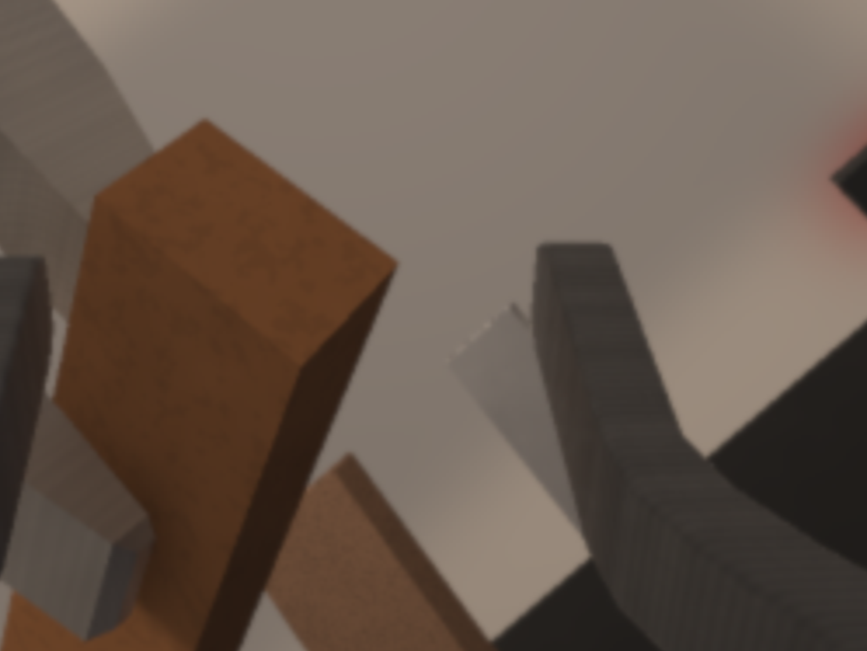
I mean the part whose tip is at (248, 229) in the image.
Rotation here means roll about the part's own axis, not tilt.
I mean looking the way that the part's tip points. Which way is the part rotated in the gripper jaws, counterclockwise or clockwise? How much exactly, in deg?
Clockwise, 6.1°
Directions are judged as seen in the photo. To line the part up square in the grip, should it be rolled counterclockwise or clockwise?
Clockwise
